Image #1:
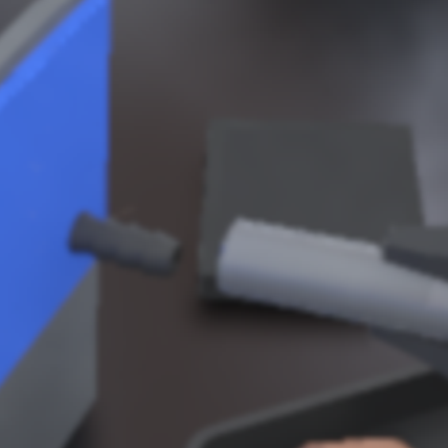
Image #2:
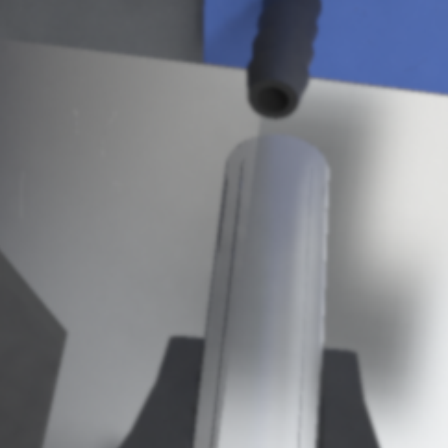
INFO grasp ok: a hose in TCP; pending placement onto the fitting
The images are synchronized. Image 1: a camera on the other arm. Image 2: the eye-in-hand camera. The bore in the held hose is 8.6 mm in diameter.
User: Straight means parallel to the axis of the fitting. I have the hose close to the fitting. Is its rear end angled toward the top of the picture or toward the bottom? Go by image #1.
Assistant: Top

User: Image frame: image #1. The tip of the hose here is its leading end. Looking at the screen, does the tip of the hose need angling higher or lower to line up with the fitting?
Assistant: Higher

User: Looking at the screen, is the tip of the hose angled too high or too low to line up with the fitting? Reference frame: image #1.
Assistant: Too low

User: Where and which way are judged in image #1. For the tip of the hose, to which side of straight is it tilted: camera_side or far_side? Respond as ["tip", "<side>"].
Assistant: ["tip", "far_side"]

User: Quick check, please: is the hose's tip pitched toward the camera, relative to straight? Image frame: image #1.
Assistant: No

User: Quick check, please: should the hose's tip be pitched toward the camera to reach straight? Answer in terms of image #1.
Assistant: Yes

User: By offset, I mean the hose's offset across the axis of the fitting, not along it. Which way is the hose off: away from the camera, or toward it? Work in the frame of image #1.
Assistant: away

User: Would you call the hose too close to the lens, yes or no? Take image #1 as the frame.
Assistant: No

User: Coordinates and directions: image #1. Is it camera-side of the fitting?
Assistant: No.

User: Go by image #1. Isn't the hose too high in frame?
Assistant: Yes

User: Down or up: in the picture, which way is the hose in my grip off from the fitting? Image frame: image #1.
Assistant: up

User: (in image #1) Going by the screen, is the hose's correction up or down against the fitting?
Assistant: The correction is down on the screen.
